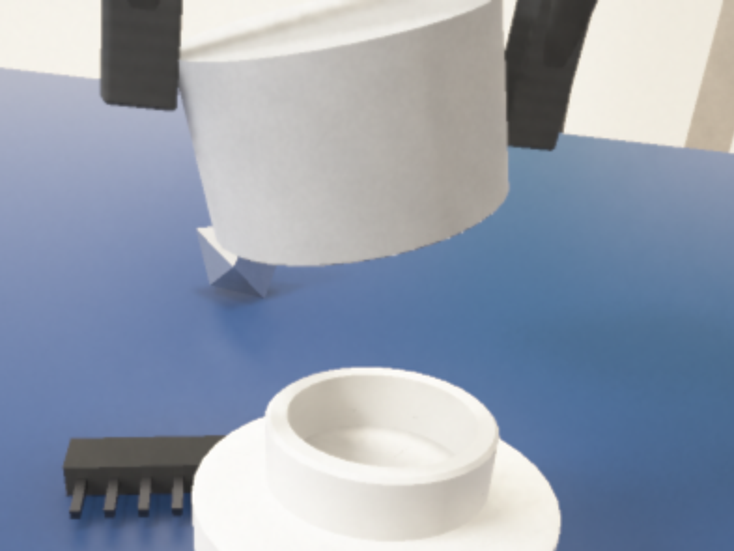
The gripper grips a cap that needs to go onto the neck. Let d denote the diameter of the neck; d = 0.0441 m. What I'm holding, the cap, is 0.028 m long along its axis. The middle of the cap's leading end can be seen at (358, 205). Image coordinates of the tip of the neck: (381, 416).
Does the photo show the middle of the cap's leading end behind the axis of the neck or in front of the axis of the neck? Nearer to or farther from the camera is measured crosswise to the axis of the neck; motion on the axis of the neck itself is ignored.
Behind
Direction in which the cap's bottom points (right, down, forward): [0.17, 0.81, 0.56]
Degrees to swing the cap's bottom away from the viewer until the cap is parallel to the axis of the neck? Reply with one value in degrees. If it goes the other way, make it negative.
-5
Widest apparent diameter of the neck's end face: 225 px
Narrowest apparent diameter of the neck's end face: 107 px
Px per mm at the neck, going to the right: 5.3
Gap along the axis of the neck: 38.7 mm
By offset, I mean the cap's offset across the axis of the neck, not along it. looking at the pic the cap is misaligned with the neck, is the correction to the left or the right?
to the right
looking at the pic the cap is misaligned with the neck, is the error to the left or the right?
to the left
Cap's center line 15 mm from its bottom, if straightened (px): (364, 109)
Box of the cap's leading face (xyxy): [216, 156, 507, 266]
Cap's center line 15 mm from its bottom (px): (345, 111)
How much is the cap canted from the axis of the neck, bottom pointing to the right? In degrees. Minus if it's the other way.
12
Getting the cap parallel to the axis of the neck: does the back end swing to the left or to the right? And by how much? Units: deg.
12° right
